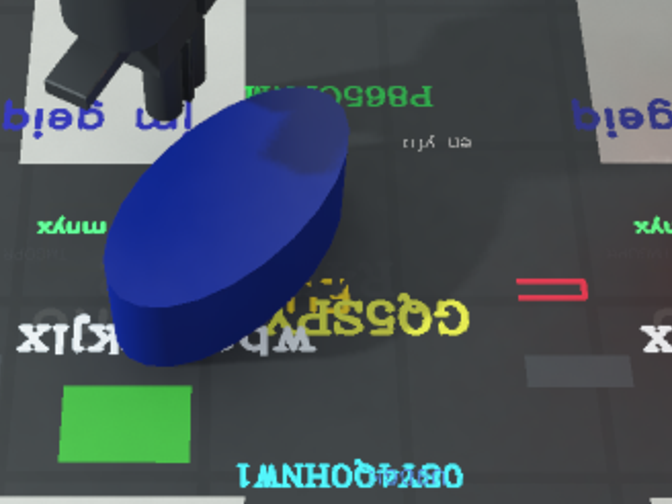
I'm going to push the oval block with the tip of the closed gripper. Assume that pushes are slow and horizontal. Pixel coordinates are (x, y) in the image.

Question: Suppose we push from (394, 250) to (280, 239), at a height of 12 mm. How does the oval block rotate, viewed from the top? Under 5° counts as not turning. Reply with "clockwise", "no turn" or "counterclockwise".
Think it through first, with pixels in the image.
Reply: In the image, it goes mostly left.
The center of mass is at (230, 225). Projected to the push's height, it's at (230, 235).
The push's line passes through the center of mass.
Pushing left, through the center of mass, slides it with almost no turn.
Answer: no turn
